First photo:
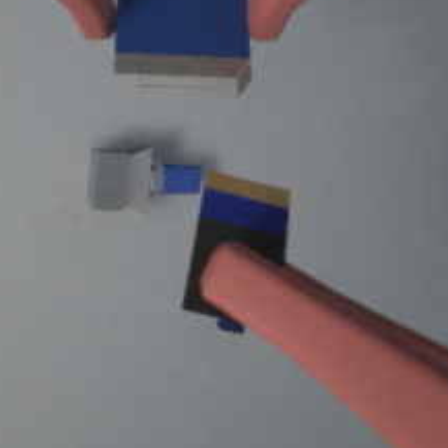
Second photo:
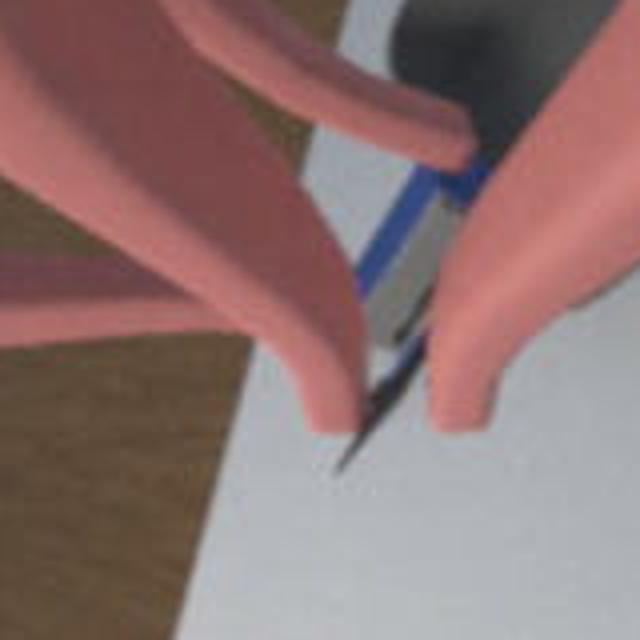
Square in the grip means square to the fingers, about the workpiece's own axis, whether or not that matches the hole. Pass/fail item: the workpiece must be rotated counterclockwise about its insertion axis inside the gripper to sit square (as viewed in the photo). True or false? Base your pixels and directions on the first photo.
True
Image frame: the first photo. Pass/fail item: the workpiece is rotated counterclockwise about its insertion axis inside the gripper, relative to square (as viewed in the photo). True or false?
False
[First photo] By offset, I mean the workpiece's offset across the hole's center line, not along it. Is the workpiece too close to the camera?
Yes.
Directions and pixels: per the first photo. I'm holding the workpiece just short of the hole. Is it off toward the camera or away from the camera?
It's off toward the camera.
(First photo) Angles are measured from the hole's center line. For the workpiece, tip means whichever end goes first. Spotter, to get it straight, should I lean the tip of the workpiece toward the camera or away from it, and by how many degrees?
Toward the camera, 20°
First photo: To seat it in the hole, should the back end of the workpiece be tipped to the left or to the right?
right
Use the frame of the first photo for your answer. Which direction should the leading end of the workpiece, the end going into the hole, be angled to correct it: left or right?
left
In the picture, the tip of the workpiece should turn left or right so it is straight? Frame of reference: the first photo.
left
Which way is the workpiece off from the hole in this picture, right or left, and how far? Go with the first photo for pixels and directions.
Right, 14.2 mm
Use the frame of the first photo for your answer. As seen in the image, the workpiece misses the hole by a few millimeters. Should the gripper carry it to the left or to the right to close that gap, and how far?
To the left, 14.2 mm
